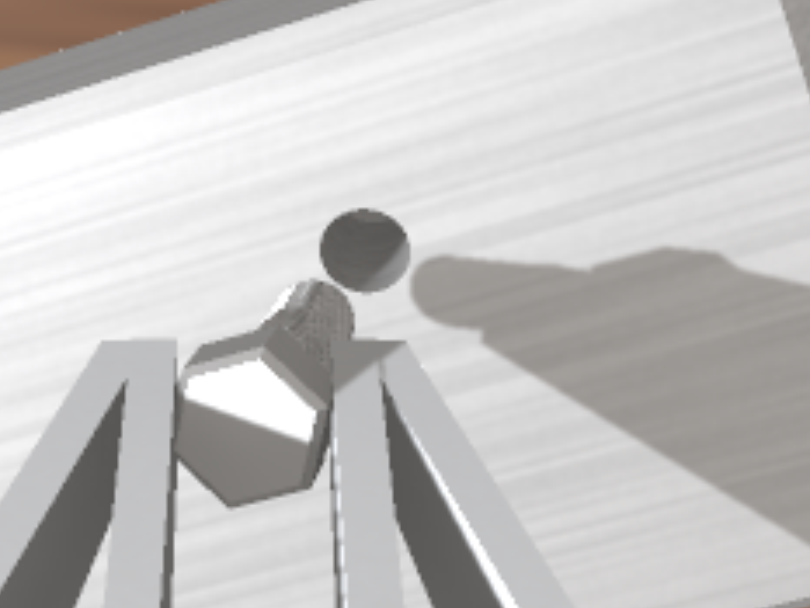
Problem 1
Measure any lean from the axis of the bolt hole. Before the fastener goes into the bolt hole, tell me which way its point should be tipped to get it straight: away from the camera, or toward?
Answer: Toward
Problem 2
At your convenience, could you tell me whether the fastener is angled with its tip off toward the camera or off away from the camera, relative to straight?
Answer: Away
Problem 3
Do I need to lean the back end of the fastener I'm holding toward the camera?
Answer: No.
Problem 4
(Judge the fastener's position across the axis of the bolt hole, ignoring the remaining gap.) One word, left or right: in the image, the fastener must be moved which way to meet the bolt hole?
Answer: right
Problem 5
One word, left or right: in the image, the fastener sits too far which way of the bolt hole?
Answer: left
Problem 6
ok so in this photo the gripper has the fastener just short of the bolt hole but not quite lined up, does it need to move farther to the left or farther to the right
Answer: farther to the right
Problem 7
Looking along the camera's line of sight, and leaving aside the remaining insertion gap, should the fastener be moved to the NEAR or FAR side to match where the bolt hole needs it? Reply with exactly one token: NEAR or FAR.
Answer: NEAR
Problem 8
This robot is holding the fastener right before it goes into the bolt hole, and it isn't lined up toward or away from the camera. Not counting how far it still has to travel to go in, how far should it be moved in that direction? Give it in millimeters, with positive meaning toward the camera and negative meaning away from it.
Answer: +1 mm
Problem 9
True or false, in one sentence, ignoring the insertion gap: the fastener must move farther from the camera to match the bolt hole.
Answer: False, it must not move farther from the camera.
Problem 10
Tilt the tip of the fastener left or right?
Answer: Left
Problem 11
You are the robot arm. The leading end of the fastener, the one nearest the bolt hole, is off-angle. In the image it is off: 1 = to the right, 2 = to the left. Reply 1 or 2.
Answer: 1
